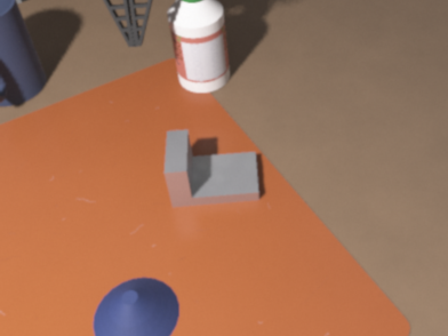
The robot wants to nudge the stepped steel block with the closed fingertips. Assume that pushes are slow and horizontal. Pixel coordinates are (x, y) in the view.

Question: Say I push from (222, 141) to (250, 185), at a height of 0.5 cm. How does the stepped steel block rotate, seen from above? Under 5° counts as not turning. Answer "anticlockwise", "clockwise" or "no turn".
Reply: clockwise
